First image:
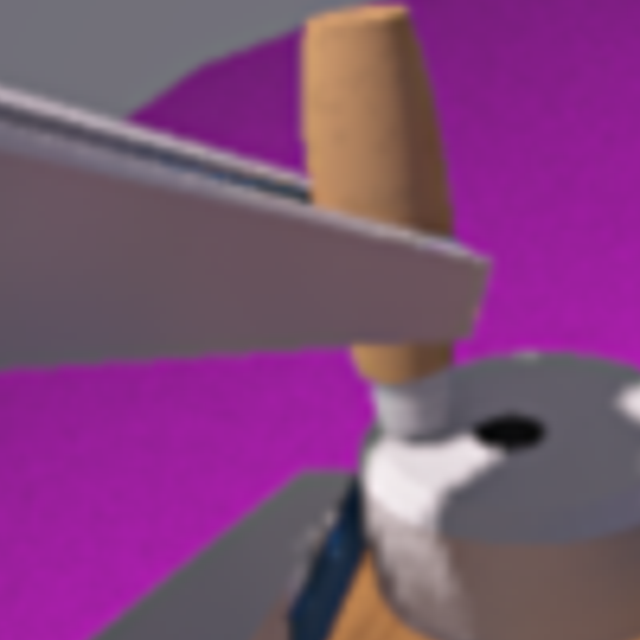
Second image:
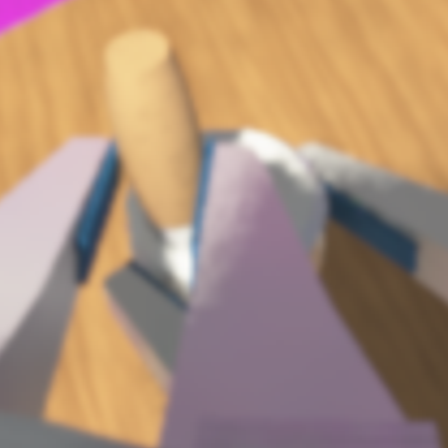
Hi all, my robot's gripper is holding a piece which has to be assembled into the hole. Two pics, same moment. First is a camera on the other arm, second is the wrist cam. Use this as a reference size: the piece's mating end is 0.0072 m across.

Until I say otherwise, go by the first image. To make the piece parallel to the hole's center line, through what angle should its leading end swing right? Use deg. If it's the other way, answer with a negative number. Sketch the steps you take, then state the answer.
Leading end at x=416, y=422
30 mm back along its center line: x=371, y=124
If it were straight, that would be at x=394, y=132
The difference has a component of 24.2 px left
At about 10.94 px/mm, that's 24.2 / 10.94 = 2.2 mm
Its back end leans asin(2.2 / 30) = 4° that way, so its leading end points right
Answer: -4
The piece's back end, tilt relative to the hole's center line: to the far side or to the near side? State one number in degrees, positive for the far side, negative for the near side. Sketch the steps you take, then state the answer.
If it were straight, the piece would be seen about 60° from end-on
It's seen about 67° from end-on
Its back end leans 67 - 60 = 7° to the far side, so its leading end points to the near side
Answer: 7
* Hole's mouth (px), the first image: x=509, y=432
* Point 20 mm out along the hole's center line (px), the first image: x=500, y=246
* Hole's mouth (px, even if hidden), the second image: x=222, y=206
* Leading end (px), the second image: x=183, y=230
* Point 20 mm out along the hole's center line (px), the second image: x=223, y=127
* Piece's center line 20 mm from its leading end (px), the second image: x=161, y=149
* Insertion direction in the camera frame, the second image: [-0.05, 0.71, 0.71]
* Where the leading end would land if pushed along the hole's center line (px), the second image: x=183, y=235
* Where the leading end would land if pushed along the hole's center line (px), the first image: x=417, y=433
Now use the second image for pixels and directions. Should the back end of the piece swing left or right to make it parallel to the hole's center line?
Right
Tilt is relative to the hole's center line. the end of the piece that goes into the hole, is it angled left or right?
right
